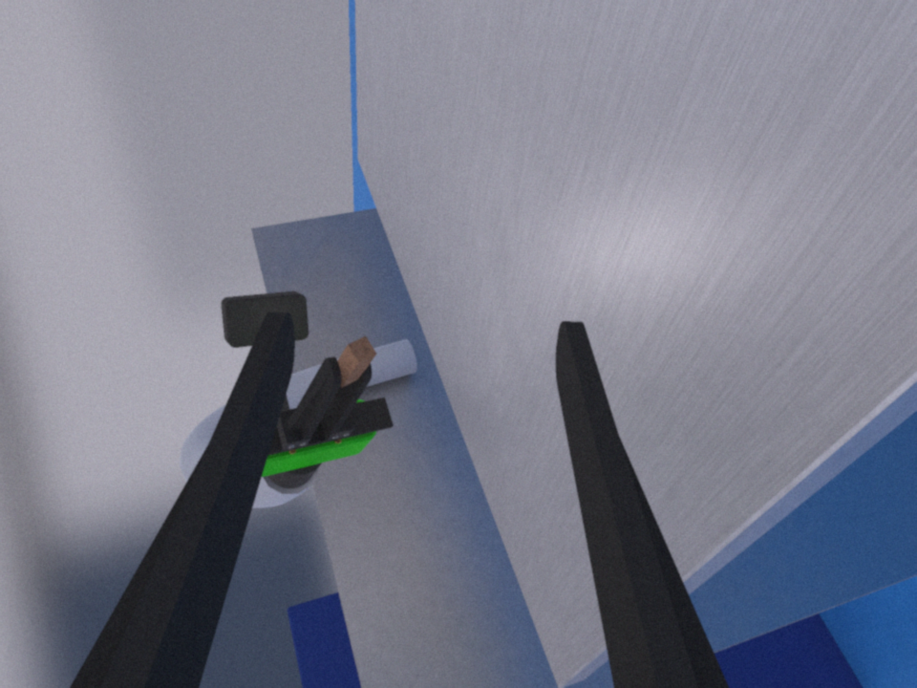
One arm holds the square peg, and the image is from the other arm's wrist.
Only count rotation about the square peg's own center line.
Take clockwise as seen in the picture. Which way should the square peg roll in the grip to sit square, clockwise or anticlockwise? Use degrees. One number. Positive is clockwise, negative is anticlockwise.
+16

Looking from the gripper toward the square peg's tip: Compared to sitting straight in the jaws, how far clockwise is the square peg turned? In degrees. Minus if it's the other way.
+16

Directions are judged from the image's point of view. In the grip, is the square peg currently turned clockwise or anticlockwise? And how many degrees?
Anticlockwise, 16°

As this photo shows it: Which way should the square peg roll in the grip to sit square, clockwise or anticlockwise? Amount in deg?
Clockwise, 16°

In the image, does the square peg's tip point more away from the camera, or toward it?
Toward
